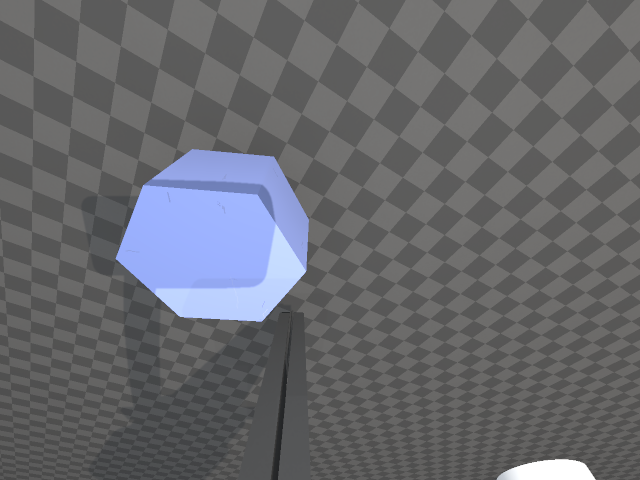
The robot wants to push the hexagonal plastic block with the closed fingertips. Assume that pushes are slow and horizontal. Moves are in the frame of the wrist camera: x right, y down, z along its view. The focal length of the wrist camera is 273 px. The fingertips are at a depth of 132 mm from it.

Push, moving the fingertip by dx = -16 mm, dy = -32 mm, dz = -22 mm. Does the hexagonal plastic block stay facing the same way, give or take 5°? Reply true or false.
true

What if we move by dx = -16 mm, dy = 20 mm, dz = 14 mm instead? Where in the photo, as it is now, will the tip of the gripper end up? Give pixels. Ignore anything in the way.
(265, 348)

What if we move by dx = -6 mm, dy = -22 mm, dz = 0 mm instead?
(280, 274)

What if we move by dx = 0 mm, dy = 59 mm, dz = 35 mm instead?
(298, 399)
